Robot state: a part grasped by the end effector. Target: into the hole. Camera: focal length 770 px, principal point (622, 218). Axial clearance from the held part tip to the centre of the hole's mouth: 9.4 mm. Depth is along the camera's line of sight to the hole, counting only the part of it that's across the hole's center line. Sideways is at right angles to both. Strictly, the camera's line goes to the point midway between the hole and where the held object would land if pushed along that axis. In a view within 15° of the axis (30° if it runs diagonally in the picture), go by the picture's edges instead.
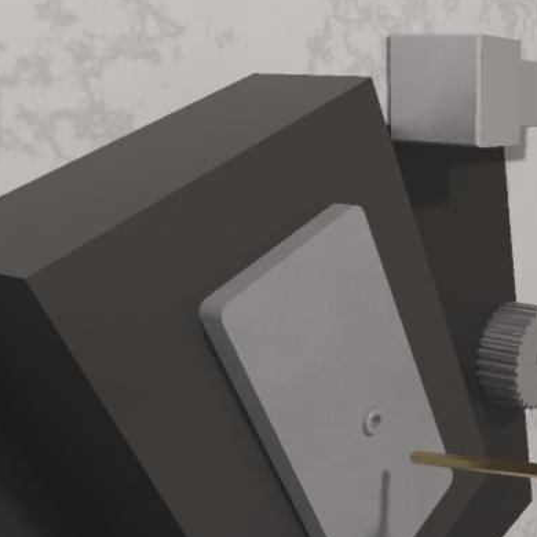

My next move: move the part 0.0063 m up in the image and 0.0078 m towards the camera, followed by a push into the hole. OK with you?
Not yet. Tilt the part's back end 5° down in the image and 16° away from the camera, pivoting on its leading end. Twist it 11° counterclockwise, as seen from its back end. Then make that move, and slide it straight in.
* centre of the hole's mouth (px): (376, 421)
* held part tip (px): (414, 457)
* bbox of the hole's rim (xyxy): [371, 414, 381, 429]
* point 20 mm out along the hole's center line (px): (439, 437)
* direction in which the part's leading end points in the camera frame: [-0.82, 0.10, 0.57]
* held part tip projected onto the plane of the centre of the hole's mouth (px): (385, 449)
